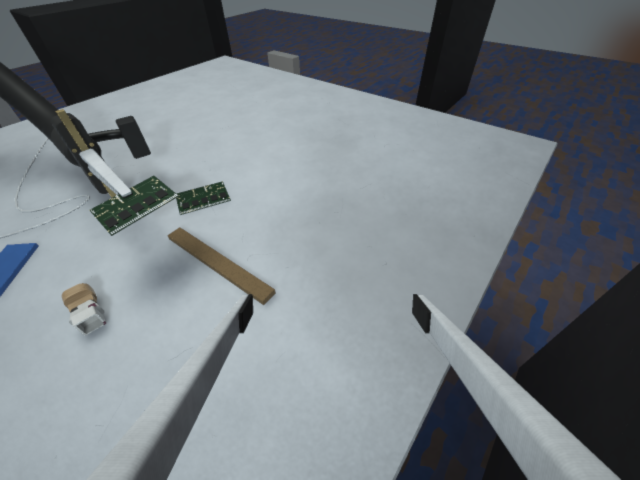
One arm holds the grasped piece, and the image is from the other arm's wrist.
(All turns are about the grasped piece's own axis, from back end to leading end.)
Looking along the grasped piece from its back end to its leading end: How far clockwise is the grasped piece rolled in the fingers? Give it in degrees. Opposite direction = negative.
4
